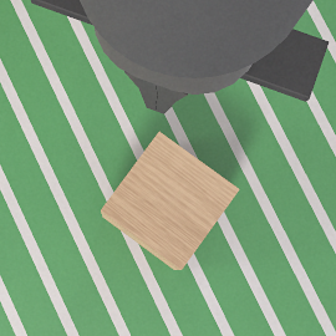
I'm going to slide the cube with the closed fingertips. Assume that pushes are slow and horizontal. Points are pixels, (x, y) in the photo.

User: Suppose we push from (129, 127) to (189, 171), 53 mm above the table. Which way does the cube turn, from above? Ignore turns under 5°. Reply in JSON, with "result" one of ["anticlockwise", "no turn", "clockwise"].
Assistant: {"result": "clockwise"}
